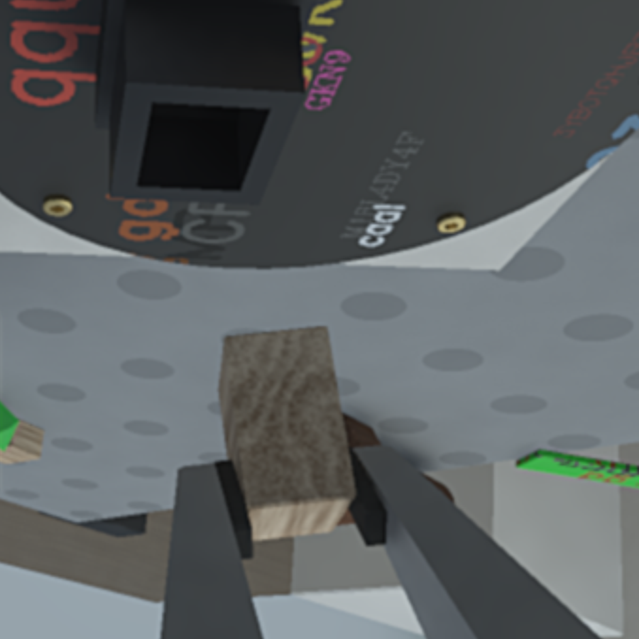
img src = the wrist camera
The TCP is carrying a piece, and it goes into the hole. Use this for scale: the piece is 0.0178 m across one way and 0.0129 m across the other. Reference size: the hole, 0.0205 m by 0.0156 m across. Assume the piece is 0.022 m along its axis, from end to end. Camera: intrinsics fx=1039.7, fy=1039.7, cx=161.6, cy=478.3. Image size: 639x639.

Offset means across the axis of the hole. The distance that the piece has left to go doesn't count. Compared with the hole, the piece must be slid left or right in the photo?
Left

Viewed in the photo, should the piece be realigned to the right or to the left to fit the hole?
Left

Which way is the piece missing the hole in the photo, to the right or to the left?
It's missing it to the right.

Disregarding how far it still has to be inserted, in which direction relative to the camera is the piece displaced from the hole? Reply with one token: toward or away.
away

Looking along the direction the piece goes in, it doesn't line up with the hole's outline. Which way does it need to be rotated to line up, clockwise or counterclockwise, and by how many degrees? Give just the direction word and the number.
clockwise 8

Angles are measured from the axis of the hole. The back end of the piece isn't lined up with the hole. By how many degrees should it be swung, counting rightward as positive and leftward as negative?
-5°
